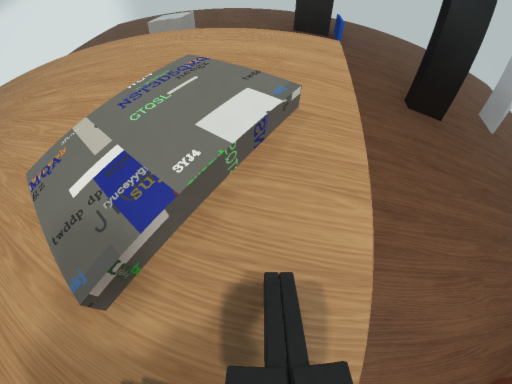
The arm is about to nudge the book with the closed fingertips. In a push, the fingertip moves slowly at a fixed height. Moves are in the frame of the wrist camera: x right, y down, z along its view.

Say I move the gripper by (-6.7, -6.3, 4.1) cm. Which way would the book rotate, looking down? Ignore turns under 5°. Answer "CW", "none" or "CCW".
none
